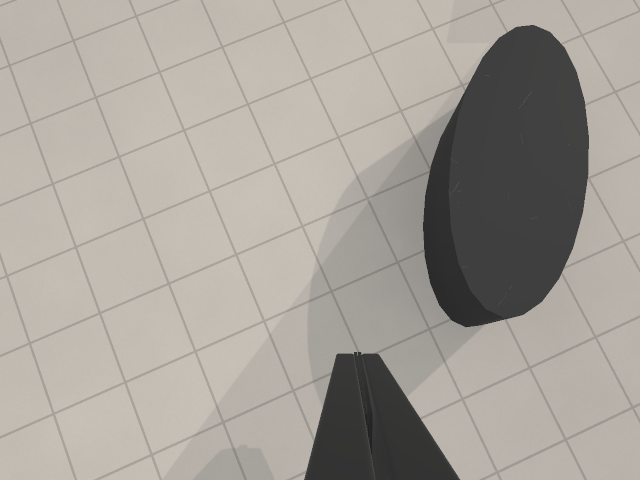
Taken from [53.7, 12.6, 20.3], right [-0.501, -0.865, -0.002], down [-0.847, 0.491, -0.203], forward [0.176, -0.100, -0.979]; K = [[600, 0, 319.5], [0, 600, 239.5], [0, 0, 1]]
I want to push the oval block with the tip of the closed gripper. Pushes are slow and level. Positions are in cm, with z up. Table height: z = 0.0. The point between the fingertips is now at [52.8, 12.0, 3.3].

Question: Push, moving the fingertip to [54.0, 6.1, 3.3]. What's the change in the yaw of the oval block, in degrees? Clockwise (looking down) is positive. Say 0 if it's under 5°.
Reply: -19

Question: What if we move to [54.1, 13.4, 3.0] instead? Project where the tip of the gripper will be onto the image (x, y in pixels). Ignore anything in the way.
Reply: [290, 366]
